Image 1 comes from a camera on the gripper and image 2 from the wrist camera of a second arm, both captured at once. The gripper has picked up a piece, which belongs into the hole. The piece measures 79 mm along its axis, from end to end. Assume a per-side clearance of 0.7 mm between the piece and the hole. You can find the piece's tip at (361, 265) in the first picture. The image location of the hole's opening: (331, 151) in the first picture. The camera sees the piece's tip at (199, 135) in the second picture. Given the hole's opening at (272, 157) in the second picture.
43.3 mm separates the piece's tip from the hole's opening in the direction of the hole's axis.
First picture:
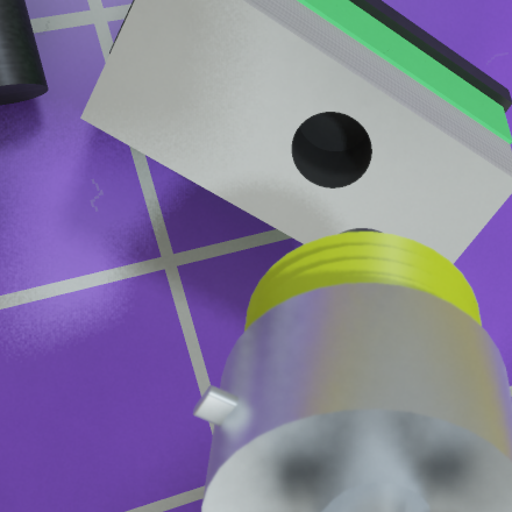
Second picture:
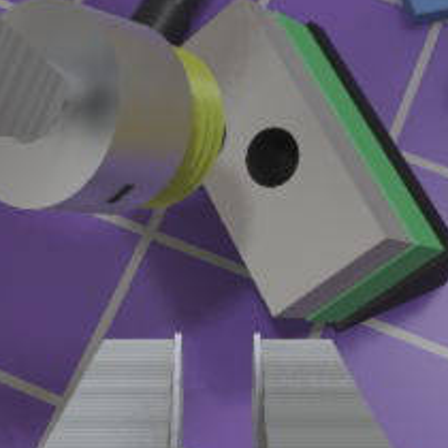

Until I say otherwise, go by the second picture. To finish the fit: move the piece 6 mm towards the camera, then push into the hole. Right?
No. That move goes the wrong way. Swing the piece's back end 3° up in the image, pivoting on its tip. Move the piece 6 mm away from the camera. Then slide it straight in.
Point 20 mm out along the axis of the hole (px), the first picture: (328, 199)
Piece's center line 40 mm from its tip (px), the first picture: (365, 445)
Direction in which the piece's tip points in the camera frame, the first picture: [-0.02, -0.69, 0.72]
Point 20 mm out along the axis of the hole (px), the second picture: (231, 145)
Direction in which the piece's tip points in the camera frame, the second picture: [0.53, 0.07, 0.84]
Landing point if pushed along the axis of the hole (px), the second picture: (292, 163)
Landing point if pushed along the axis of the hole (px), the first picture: (363, 147)
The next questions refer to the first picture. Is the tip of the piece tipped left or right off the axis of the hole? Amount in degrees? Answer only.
Left, 1°
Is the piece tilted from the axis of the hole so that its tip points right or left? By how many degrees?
Left, 1°
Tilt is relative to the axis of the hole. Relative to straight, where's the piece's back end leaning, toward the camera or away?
It's leaning away from the camera.
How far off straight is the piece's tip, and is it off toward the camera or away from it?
3°, toward the camera
